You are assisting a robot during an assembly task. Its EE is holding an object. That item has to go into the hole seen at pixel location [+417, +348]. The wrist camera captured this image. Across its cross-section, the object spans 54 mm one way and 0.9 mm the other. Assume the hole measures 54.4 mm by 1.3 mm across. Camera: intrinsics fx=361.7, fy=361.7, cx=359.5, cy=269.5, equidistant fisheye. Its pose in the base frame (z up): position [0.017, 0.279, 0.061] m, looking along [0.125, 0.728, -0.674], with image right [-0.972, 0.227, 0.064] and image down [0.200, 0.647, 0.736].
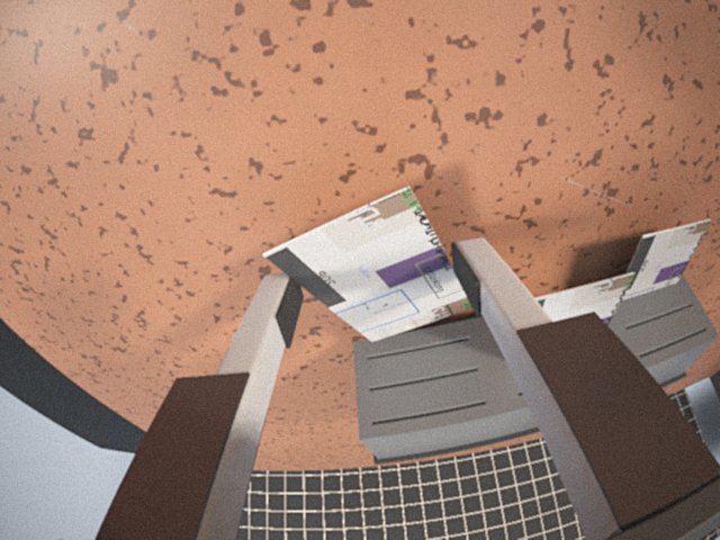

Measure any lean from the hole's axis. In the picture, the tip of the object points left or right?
right

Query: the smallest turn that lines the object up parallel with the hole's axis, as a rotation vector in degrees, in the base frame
[6, 0, -15]

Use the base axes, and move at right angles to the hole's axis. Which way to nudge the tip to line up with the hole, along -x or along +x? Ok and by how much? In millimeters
+x, 3.7 mm

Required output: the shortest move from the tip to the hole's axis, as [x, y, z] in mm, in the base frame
[3.7, 0.0, 5.2]

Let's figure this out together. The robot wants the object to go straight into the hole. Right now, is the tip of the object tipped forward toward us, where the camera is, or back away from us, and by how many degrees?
Back away from us, 7 degrees.

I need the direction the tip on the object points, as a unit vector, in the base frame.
[-0.26, 0.96, -0.11]

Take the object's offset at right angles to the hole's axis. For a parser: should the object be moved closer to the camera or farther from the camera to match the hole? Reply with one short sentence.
It should be moved closer to the camera.

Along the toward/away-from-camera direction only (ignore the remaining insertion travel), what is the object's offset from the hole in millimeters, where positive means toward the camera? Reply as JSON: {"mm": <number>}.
{"mm": -5.2}
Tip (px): (420, 324)
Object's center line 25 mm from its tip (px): (402, 304)
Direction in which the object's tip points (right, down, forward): [0.46, 0.49, 0.74]
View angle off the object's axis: 29°
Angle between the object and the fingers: 62°
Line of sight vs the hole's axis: 29°
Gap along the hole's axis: 13.8 mm
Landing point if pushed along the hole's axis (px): (423, 338)
